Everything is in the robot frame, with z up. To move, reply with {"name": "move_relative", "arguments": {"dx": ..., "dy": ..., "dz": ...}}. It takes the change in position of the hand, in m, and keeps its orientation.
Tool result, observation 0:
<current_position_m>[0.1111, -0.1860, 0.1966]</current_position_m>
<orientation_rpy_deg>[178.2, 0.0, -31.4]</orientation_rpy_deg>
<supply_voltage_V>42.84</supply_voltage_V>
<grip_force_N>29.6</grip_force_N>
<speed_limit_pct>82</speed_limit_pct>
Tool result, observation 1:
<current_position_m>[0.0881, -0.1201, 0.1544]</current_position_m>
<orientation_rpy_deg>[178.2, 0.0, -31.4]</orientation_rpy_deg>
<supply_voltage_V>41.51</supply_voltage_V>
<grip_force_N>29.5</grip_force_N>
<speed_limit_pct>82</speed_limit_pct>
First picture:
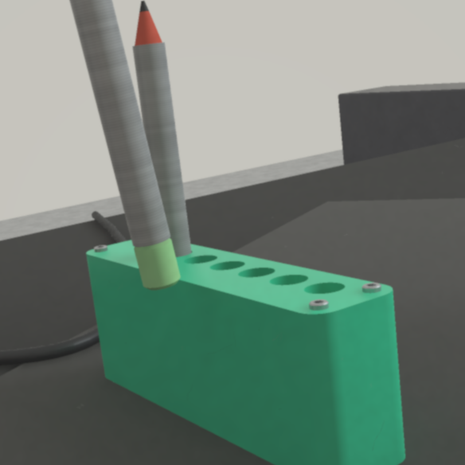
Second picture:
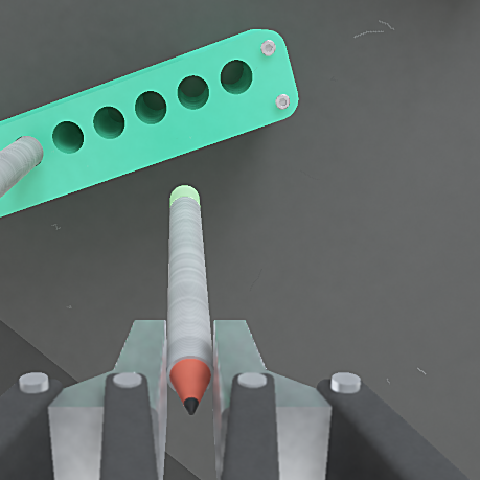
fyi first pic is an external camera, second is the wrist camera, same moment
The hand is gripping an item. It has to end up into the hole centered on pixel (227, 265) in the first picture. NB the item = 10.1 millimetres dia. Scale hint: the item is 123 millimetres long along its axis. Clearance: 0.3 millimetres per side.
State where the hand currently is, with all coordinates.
[0.0881, -0.1201, 0.1544]
